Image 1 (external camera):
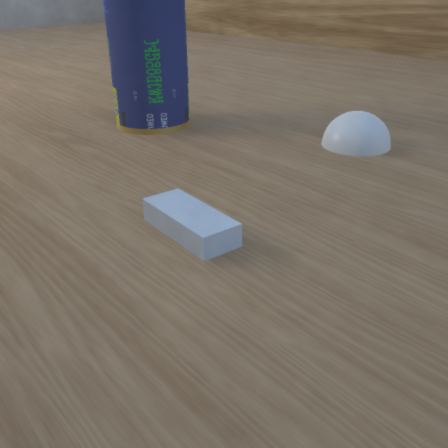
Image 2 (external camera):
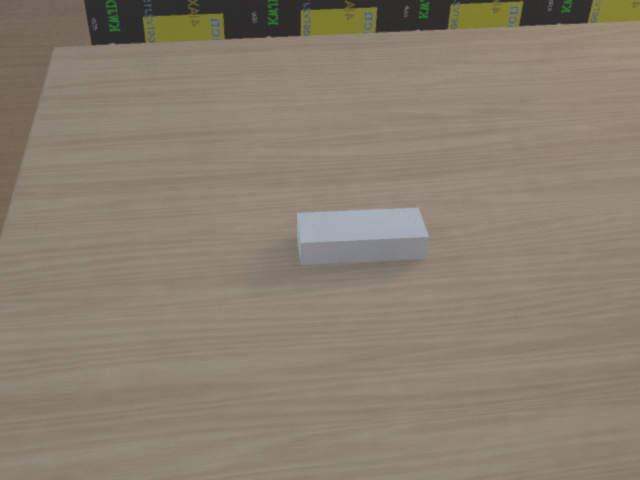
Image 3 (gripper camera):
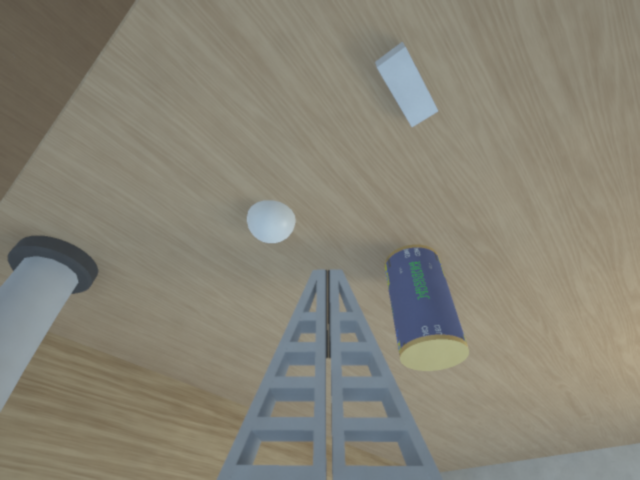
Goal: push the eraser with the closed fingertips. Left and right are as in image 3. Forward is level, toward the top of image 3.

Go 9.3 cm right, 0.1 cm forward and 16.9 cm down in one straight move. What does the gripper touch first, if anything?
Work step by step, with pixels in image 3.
Path of the gripper's tip: (327, 273) to (450, 98)
Height above the table: 19.4 cm to 2.5 cm
Nothing is in the way.
Answer: Nothing
